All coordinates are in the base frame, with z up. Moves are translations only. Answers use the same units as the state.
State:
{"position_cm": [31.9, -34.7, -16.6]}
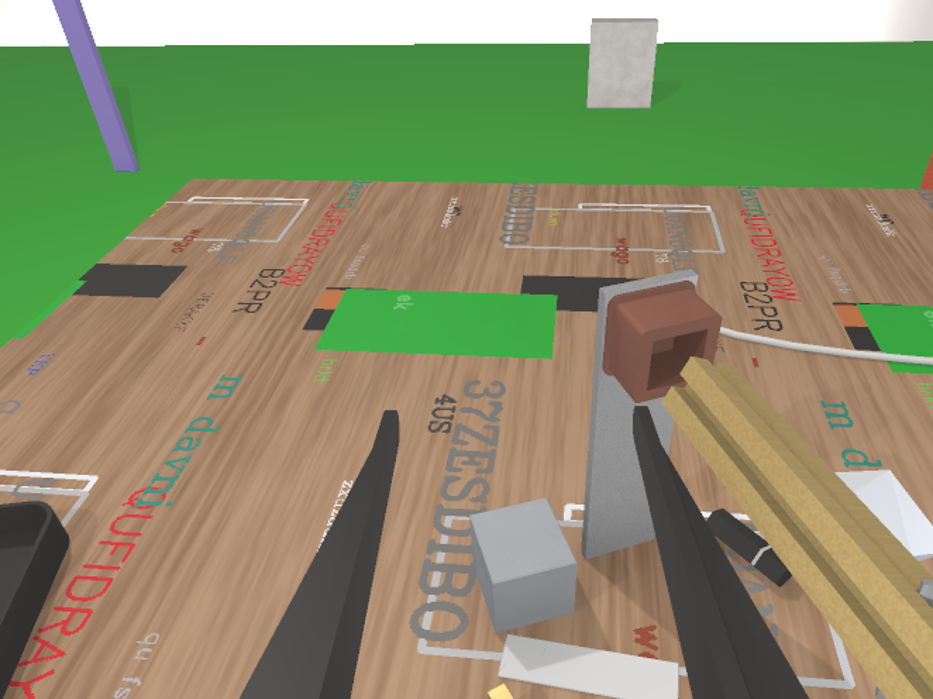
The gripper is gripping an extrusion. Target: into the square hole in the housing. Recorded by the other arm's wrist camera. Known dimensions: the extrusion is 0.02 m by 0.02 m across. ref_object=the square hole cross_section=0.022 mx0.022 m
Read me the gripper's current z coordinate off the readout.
-16.6 cm
